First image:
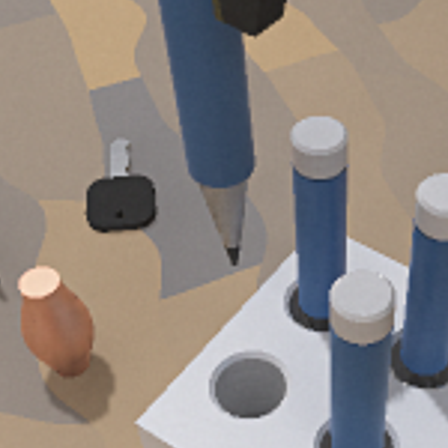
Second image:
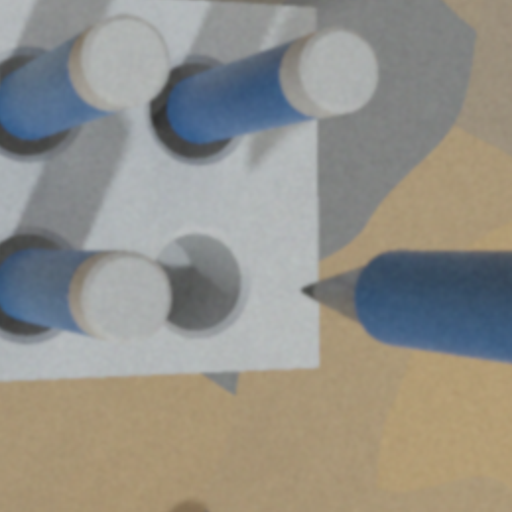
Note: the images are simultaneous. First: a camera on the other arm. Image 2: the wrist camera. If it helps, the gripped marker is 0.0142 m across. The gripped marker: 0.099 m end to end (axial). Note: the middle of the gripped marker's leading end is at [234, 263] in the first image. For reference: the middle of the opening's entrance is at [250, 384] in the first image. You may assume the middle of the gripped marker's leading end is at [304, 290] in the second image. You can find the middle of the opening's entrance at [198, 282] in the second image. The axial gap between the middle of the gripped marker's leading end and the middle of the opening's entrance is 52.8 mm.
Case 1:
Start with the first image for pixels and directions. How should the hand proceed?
It's lined up and straight, so guide it straight in.
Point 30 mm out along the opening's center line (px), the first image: [241, 321]
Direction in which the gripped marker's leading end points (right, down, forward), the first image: [-0.01, 0.59, 0.81]
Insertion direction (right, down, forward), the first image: [-0.01, 0.59, 0.81]
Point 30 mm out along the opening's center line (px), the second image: [254, 286]
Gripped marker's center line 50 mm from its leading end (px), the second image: [461, 302]
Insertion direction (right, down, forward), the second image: [-0.35, 0.05, 0.94]
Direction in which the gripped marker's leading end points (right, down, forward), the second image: [-0.34, 0.05, 0.94]
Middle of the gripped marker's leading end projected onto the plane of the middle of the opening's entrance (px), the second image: [197, 282]
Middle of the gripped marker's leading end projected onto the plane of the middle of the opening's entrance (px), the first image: [250, 384]
